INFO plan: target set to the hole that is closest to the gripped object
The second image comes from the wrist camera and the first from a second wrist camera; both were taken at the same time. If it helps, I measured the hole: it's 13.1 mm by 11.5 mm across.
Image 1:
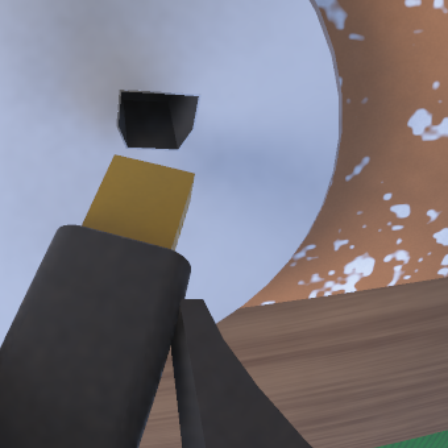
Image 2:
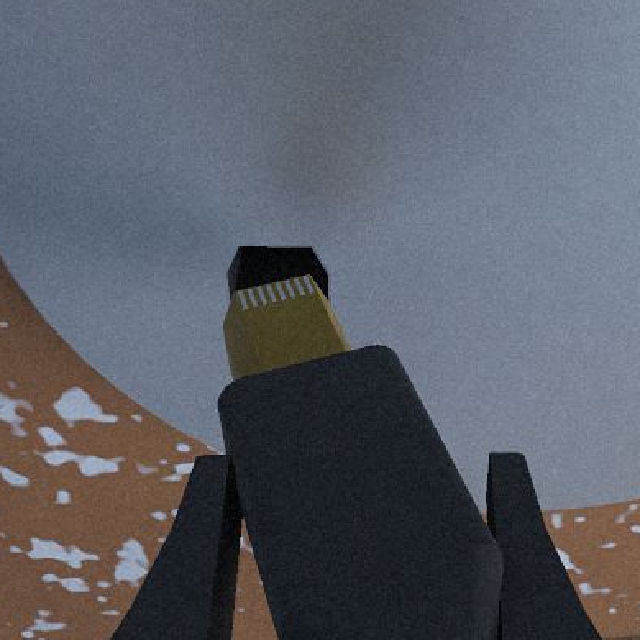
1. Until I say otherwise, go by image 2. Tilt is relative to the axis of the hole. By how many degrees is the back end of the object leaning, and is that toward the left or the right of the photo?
18°, toward the right.
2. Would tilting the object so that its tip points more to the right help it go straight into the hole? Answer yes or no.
yes
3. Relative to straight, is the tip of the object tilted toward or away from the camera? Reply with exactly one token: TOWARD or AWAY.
AWAY
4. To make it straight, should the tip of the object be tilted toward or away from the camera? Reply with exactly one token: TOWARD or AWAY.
TOWARD
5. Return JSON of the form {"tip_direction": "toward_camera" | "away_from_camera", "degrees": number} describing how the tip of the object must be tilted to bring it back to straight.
{"tip_direction": "toward_camera", "degrees": 10}
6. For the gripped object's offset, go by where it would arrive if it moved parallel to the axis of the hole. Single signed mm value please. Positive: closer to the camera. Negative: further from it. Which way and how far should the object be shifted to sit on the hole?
-5
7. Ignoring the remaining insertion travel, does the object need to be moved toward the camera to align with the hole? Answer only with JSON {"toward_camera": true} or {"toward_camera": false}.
{"toward_camera": false}
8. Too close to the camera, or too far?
Too close.
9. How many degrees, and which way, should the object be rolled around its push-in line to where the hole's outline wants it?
2° clockwise.
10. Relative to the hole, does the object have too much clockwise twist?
No.
